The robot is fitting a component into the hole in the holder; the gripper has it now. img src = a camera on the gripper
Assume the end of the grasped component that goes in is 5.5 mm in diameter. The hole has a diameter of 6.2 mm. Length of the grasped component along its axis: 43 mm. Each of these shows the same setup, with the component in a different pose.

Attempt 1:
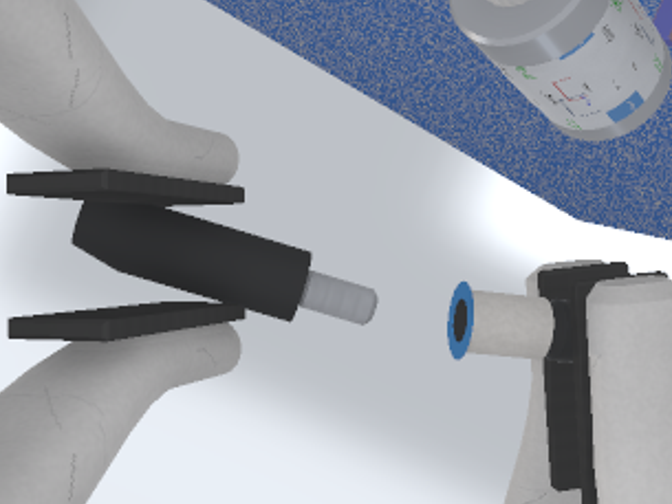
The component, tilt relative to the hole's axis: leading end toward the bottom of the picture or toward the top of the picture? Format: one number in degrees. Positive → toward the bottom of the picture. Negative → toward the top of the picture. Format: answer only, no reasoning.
11
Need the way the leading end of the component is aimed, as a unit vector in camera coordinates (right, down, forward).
[0.95, 0.29, 0.11]

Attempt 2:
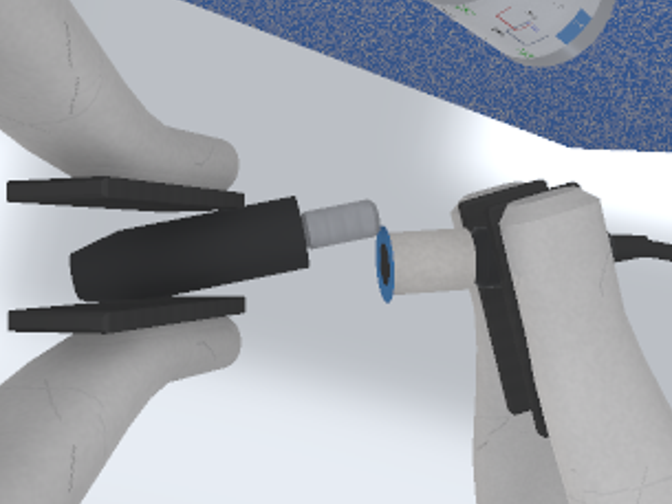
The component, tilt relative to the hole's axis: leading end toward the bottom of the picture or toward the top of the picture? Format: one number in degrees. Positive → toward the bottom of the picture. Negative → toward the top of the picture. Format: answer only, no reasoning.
-8
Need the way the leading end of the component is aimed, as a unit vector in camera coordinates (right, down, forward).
[0.98, -0.20, 0.07]

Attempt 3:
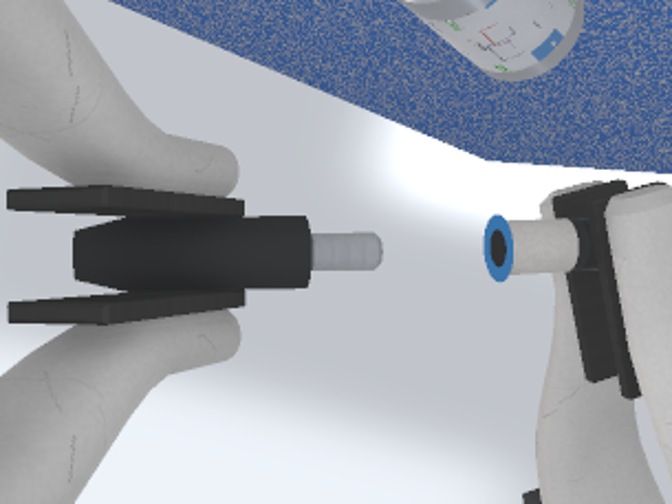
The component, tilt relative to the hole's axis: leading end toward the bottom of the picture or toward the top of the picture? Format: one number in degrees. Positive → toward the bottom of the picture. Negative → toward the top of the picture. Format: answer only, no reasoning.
2
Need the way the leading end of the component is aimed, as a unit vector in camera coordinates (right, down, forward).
[0.98, -0.01, 0.18]

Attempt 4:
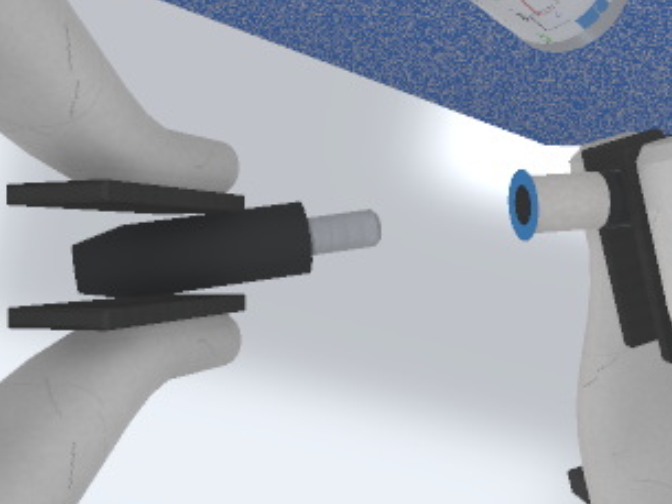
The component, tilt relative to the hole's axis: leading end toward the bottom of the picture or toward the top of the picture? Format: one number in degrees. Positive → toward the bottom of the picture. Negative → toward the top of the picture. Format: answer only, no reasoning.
-4
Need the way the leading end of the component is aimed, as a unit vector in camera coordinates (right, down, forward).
[0.97, -0.14, 0.18]

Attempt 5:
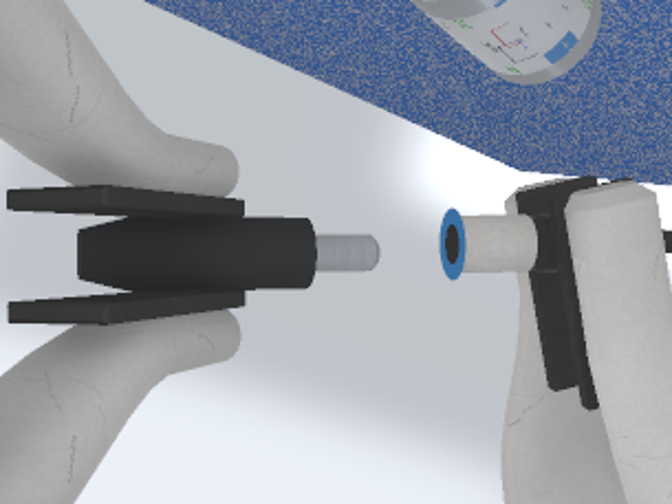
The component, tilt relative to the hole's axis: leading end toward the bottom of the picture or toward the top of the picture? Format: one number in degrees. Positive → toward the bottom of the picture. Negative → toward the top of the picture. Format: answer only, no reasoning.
1
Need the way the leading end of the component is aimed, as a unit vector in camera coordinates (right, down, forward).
[0.95, 0.00, 0.32]

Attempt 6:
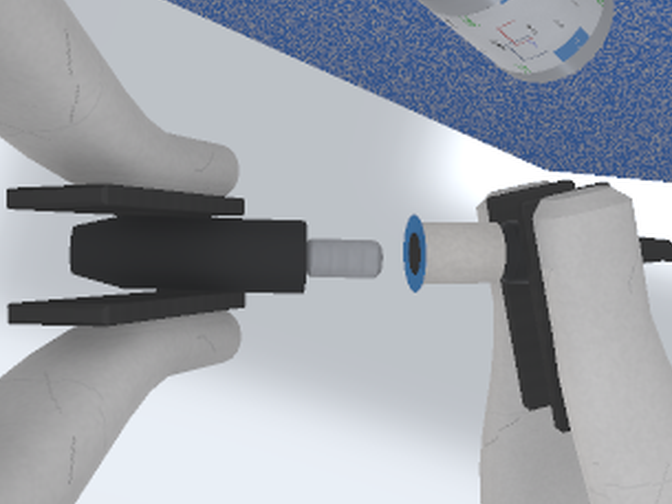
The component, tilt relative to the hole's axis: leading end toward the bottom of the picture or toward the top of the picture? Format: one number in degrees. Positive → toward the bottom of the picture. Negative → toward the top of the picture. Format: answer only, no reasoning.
3
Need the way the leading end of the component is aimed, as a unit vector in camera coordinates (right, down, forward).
[0.99, 0.03, 0.10]

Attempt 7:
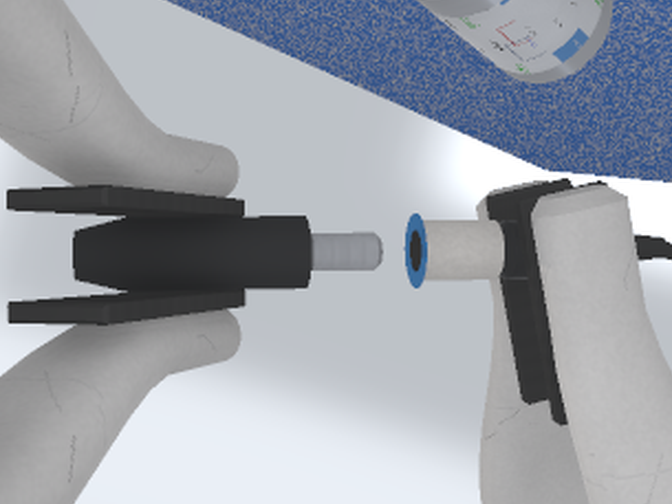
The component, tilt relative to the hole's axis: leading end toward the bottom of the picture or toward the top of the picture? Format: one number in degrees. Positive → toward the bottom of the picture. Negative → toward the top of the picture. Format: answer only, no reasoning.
0
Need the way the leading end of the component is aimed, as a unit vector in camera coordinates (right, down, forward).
[0.98, -0.01, 0.18]

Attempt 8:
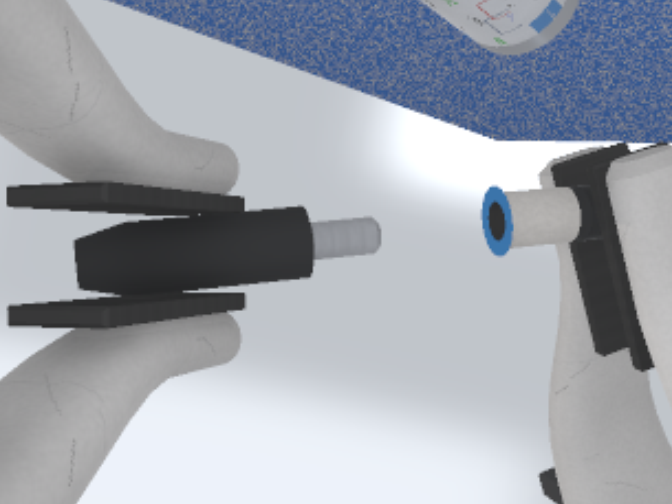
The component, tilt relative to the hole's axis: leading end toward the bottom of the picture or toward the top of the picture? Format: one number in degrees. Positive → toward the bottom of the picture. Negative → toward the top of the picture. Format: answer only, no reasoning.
0
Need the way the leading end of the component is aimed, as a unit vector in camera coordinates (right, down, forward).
[0.97, -0.10, 0.23]
